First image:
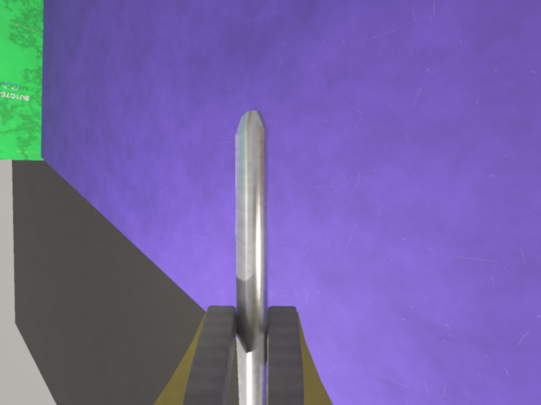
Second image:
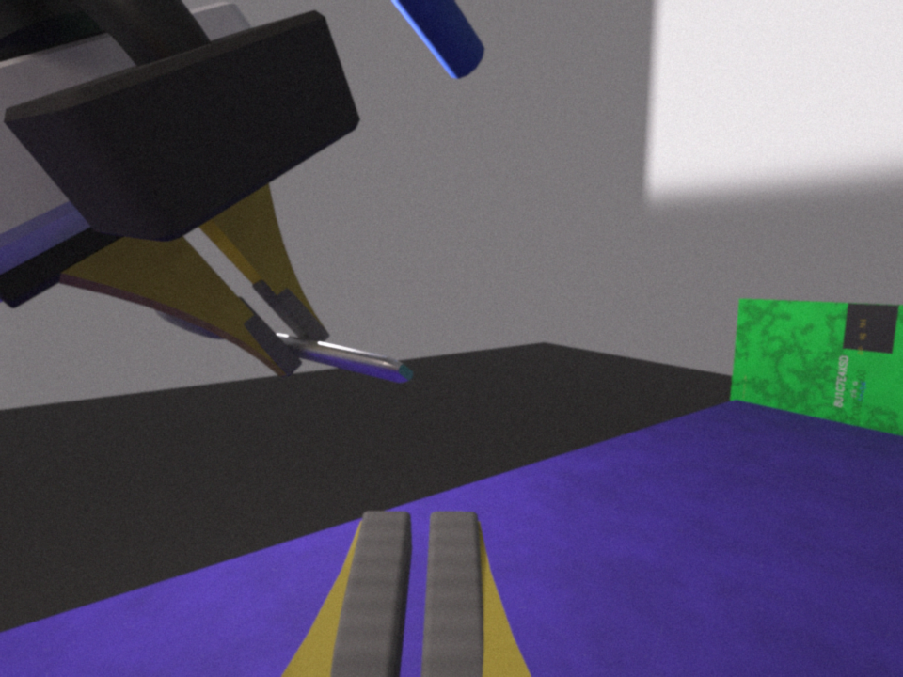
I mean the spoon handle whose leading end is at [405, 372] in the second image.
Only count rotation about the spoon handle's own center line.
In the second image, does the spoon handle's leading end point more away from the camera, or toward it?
toward

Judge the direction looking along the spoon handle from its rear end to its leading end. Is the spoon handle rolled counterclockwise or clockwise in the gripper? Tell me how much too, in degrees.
clockwise, 22°
